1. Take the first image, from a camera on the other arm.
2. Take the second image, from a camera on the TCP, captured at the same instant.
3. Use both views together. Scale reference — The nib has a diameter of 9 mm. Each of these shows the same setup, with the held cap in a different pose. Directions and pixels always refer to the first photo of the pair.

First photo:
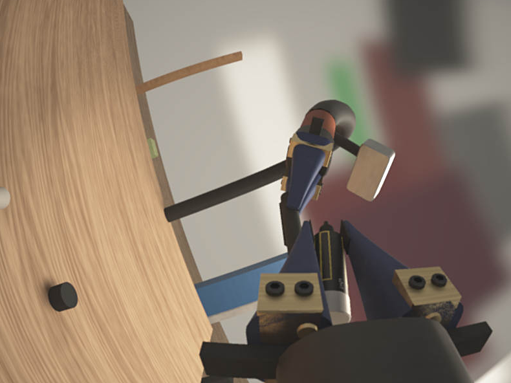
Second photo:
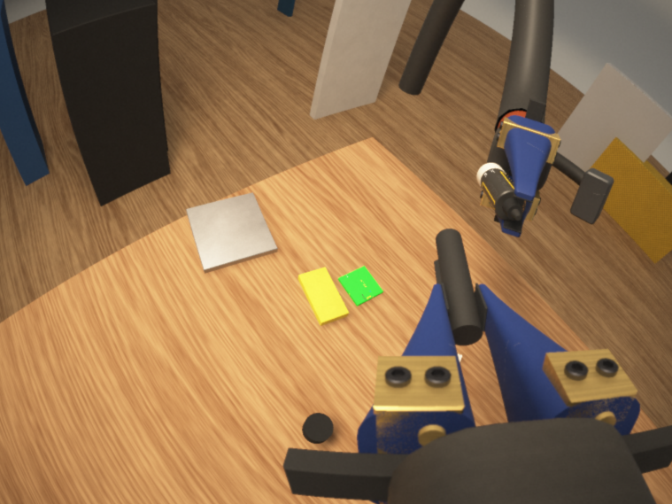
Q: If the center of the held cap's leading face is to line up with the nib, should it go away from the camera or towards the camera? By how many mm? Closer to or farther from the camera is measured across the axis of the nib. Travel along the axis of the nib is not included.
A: 30.0 mm towards

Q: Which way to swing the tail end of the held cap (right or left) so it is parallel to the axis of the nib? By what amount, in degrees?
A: 9.2 degrees right
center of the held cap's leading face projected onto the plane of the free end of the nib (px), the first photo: (297,256)

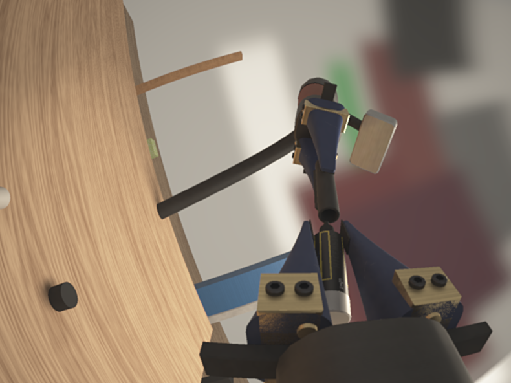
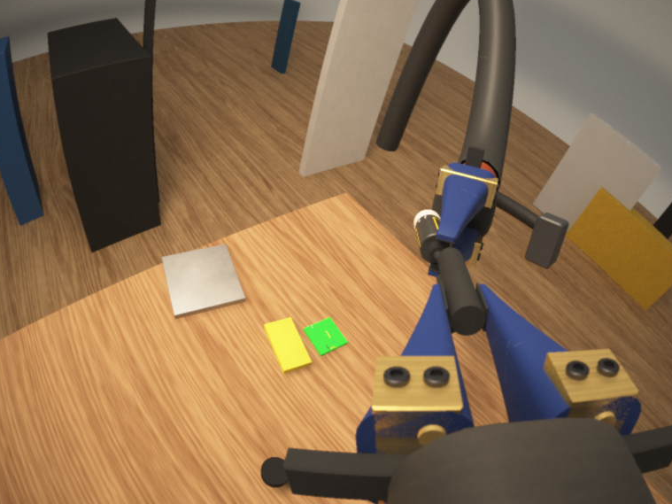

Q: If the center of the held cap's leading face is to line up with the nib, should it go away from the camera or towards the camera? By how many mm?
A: 4.8 mm away

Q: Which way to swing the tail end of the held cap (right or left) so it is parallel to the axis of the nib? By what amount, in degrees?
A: 0.5 degrees right
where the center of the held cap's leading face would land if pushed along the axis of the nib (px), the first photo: (329,216)

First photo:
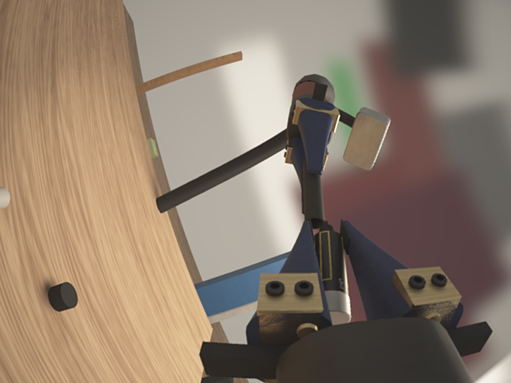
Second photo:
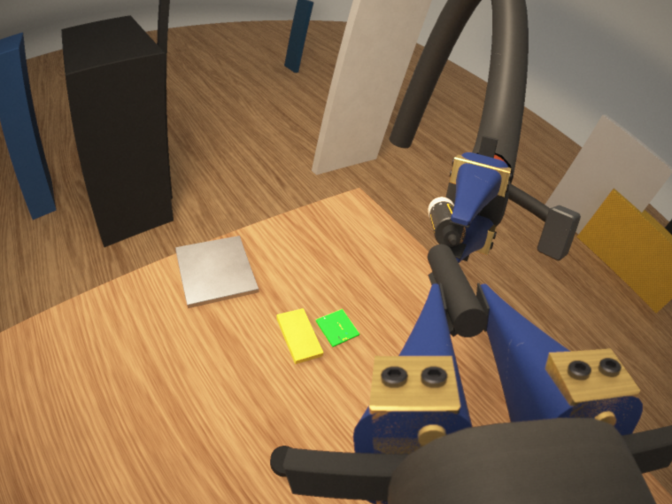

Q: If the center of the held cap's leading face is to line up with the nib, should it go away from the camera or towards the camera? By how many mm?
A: 5.5 mm towards

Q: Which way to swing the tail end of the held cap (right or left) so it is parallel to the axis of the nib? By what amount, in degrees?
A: 1.1 degrees right
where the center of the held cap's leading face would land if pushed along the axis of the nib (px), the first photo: (314,229)

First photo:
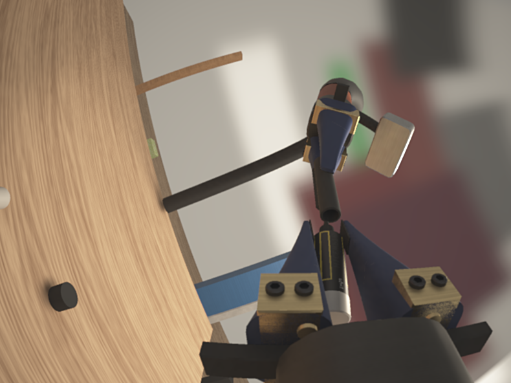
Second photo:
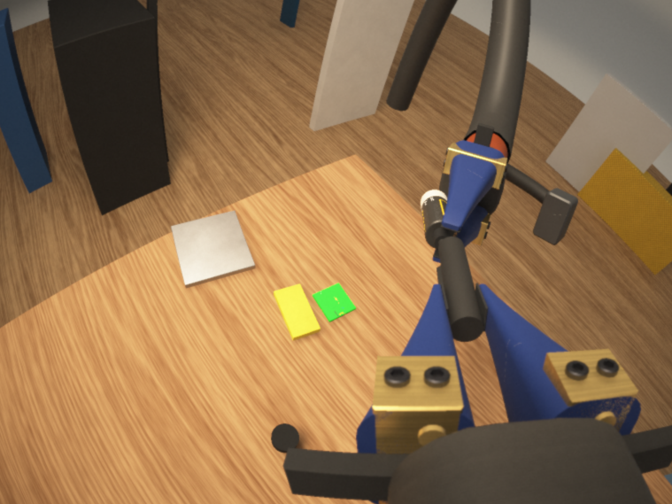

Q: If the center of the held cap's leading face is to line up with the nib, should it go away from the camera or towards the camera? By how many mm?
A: 2.2 mm away

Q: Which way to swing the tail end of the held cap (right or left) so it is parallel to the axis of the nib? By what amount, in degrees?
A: 2.7 degrees right
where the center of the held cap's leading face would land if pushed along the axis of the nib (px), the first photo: (331,219)
